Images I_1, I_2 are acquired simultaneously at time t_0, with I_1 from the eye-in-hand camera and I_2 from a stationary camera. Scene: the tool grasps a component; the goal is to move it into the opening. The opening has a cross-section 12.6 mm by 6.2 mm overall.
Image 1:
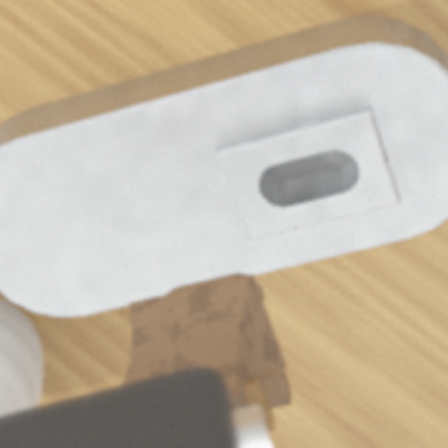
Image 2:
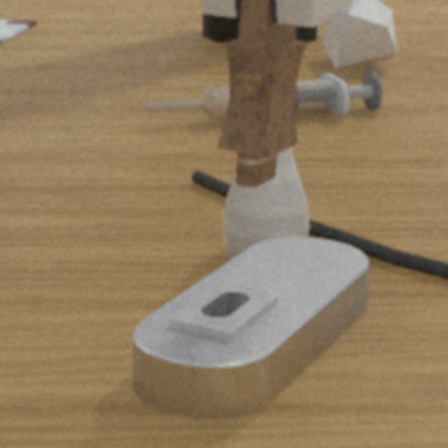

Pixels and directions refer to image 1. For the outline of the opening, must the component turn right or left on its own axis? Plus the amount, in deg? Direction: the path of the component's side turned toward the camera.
1 deg right
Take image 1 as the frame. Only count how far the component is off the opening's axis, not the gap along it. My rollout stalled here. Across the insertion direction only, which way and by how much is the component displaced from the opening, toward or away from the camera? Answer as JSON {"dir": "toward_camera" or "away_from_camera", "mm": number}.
{"dir": "away_from_camera", "mm": 3.6}
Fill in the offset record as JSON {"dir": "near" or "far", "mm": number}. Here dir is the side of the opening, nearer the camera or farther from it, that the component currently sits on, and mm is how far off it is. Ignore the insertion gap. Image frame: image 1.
{"dir": "far", "mm": 3.6}
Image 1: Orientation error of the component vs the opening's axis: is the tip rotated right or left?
Right
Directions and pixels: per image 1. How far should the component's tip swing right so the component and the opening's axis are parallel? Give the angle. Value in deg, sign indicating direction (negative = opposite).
-3
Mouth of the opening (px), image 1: x=308, y=179
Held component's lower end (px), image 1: x=212, y=298
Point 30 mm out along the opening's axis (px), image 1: x=320, y=320
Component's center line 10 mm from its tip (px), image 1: x=204, y=350
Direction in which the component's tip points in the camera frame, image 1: [0.20, -0.27, 0.94]
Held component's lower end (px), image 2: x=255, y=179
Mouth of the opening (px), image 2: x=225, y=304
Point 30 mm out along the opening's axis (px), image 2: x=227, y=152
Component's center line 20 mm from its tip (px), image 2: x=263, y=79
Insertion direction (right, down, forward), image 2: [-0.02, 0.98, 0.20]
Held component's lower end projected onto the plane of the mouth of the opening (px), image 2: x=253, y=283
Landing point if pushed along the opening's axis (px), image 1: x=219, y=202
